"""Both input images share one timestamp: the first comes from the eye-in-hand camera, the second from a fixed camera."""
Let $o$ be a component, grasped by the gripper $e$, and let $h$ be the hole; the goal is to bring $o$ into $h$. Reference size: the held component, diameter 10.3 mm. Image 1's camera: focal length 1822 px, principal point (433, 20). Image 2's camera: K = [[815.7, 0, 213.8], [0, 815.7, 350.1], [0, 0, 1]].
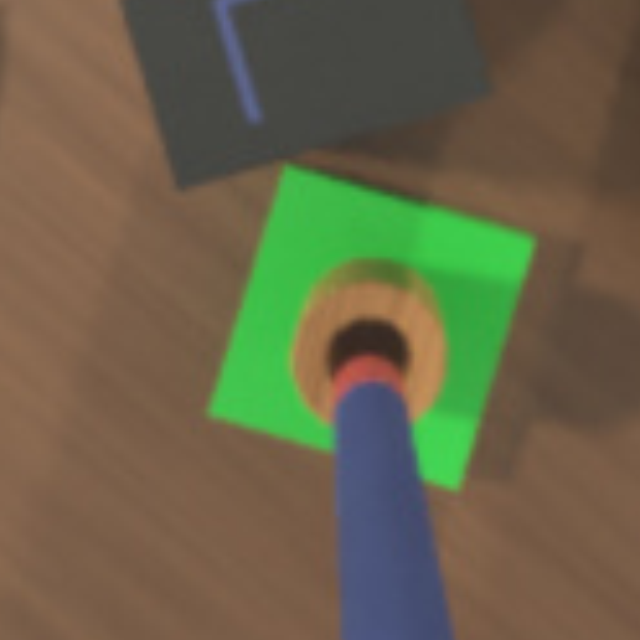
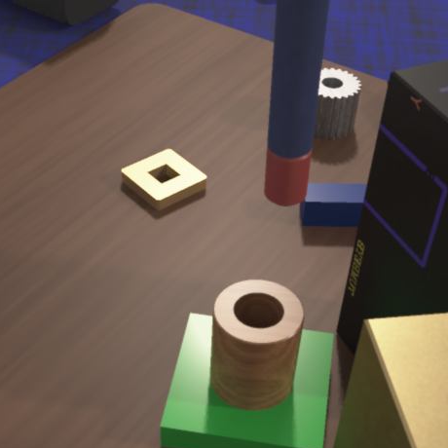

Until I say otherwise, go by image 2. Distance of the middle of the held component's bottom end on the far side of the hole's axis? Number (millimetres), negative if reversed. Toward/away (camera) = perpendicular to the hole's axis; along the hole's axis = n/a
0.5
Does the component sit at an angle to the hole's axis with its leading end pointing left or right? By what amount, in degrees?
right, 1 deg
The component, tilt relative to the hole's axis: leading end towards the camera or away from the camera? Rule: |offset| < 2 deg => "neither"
away
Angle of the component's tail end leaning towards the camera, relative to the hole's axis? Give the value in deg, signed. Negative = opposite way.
3
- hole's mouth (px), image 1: (369, 359)
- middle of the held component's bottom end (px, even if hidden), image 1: (368, 390)
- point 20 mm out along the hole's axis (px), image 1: (367, 385)
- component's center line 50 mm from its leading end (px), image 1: (381, 499)
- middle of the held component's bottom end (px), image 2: (285, 195)
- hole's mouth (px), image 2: (258, 310)
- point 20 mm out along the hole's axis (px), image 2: (264, 255)
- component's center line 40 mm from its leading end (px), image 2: (299, 41)
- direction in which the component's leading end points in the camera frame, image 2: [0.00, 0.63, 0.77]
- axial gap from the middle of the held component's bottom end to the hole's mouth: 39.4 mm
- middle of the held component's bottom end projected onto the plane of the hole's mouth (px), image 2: (271, 310)
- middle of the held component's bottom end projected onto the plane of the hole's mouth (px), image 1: (371, 339)
